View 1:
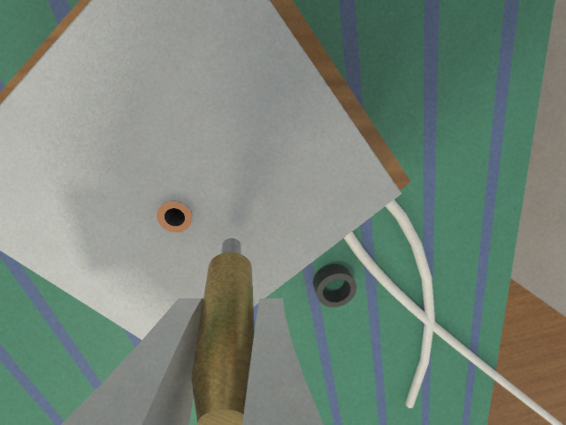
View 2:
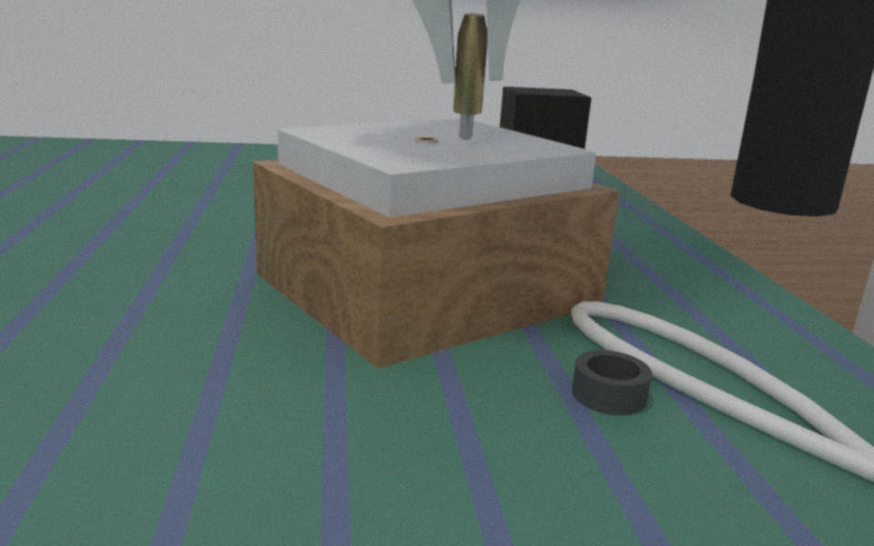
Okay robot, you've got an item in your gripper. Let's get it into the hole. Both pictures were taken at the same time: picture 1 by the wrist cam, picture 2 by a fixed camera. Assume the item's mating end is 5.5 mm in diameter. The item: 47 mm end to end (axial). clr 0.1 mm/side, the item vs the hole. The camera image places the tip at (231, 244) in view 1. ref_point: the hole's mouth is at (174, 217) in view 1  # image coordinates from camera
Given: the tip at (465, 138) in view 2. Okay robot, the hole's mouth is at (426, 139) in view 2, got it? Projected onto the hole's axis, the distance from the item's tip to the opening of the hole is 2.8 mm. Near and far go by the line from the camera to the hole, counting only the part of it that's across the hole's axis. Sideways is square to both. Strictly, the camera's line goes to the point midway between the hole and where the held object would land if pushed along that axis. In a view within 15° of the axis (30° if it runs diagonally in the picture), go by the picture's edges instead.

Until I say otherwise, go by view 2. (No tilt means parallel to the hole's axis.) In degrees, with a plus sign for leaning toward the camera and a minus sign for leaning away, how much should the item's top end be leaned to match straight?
-8°
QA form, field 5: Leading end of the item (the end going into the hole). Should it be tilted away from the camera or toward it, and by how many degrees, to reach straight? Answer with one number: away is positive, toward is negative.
-8°
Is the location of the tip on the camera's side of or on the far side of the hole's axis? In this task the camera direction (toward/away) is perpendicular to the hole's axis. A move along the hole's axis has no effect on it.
Camera's side
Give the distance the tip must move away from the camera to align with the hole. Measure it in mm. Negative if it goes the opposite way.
8.9
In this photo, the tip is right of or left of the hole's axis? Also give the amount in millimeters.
Right, 15.4 mm
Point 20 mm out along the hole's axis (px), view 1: (154, 253)
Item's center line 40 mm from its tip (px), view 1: (224, 380)
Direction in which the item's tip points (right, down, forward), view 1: [-0.12, -0.51, 0.85]
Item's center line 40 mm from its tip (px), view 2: (473, 33)
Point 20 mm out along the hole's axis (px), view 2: (429, 88)
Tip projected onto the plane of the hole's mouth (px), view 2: (465, 145)
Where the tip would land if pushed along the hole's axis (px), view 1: (232, 239)
